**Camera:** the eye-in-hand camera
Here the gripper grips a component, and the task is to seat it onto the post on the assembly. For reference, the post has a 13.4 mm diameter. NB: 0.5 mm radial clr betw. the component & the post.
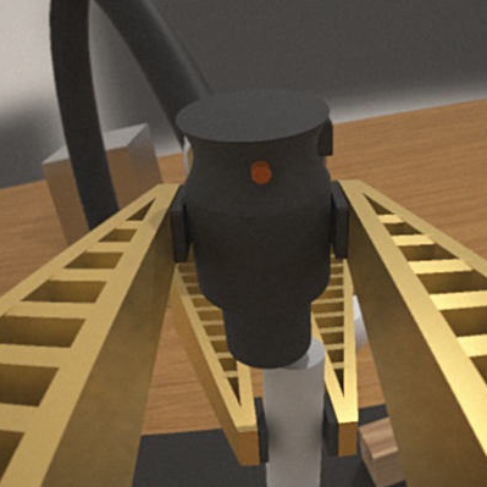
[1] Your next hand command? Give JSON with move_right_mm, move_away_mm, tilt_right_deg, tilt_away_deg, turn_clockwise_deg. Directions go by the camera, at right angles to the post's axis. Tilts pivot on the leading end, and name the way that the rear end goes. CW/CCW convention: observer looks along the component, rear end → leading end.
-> {"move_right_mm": 5.2, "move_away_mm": -0.3, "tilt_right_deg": 2, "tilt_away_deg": 8, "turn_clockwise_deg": 0}
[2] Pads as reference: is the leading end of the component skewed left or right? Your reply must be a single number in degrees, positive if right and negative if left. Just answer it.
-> 2
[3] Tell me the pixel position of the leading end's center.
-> (269, 339)
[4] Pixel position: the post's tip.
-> (293, 350)
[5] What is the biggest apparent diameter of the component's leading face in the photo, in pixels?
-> 85 px
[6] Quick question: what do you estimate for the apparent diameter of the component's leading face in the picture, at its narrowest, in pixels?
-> 57 px
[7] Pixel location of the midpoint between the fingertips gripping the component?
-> (259, 205)
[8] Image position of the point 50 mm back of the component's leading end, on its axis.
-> (252, 112)
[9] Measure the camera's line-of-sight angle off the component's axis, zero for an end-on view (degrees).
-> 47°
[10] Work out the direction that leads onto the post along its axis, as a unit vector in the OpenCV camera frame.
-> [0.01, 0.95, 0.32]
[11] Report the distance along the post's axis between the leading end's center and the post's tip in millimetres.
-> 3 mm
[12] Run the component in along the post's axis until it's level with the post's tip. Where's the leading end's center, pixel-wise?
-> (269, 350)
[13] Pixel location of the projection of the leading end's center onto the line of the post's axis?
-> (293, 340)
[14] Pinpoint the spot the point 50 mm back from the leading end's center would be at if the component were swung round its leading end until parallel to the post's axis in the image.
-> (264, 100)
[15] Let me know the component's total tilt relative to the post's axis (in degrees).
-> 9°
